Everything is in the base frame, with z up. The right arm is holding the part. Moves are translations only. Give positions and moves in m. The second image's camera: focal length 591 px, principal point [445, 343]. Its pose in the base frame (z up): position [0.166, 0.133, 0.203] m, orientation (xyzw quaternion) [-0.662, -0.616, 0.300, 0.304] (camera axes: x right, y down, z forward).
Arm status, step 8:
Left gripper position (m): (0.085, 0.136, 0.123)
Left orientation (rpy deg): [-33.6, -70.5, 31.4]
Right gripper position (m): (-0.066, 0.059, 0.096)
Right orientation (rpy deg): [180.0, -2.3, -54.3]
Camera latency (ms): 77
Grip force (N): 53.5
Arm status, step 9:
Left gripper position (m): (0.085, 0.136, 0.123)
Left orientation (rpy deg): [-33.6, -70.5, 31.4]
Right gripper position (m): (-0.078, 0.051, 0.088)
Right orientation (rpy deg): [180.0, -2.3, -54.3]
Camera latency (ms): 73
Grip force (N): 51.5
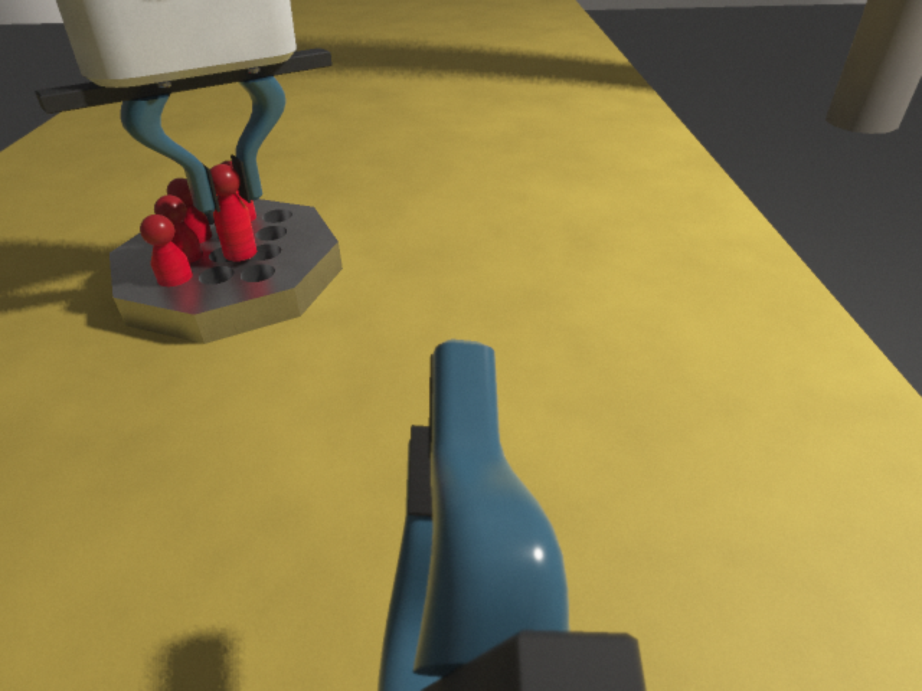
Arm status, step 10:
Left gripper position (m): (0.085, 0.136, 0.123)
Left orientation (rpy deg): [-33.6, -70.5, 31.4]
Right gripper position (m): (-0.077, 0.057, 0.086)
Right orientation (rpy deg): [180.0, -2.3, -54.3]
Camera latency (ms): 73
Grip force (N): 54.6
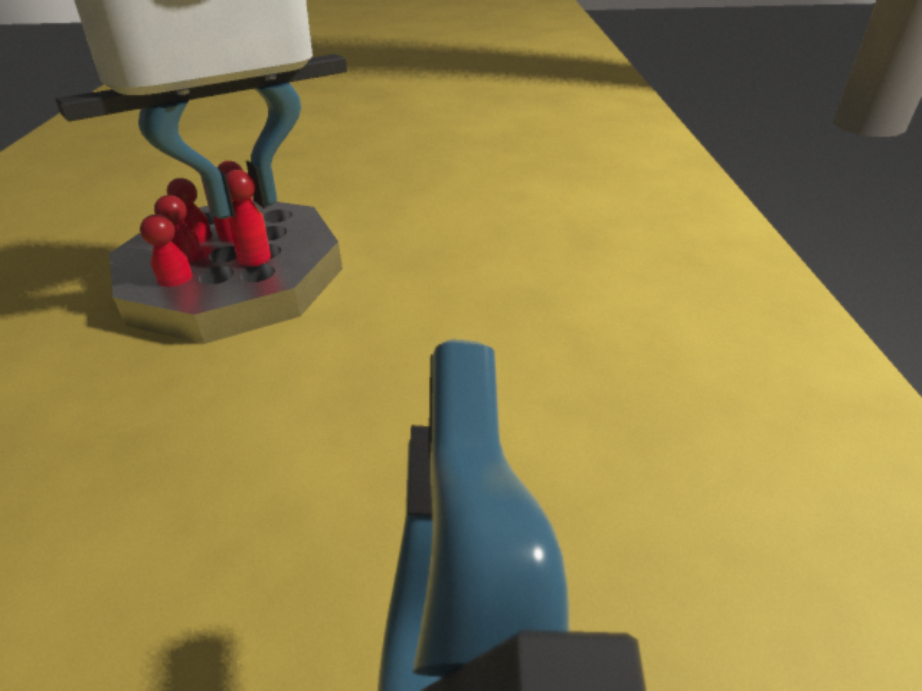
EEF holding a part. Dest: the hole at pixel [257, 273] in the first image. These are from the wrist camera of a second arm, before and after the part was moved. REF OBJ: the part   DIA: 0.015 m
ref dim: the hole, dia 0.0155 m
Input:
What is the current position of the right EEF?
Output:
(-0.077, 0.057, 0.086)
